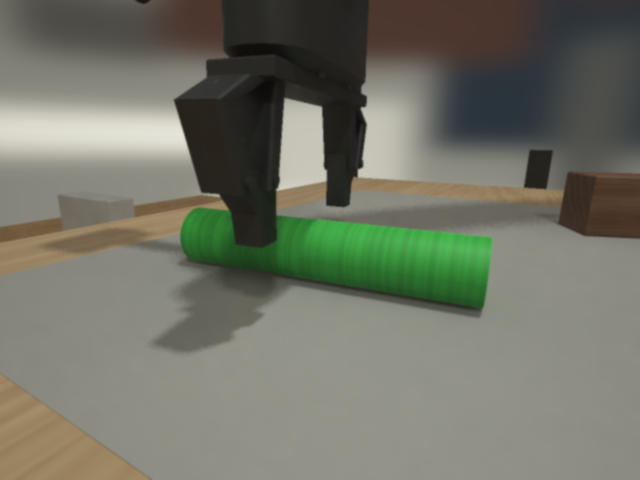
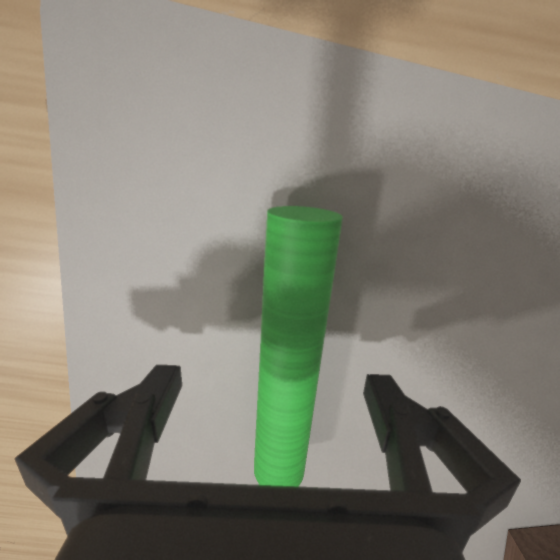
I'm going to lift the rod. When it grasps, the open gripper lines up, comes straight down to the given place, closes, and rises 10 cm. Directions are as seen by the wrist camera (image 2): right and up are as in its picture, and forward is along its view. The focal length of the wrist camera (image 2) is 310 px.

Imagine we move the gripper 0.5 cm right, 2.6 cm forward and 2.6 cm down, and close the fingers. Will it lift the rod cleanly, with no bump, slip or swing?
Yes.
